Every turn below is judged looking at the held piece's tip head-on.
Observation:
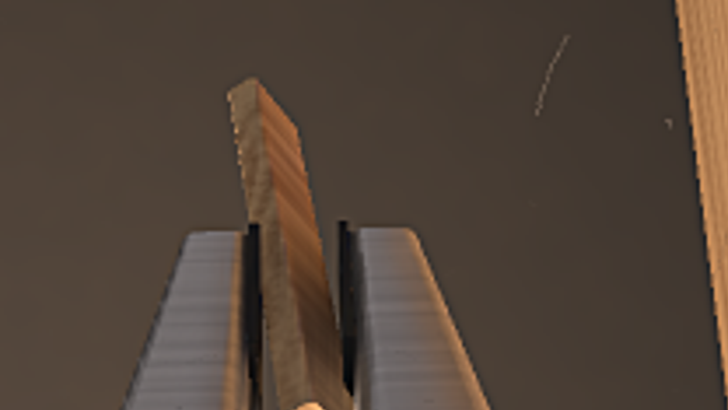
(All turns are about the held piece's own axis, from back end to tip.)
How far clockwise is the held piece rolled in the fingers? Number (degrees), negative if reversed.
31
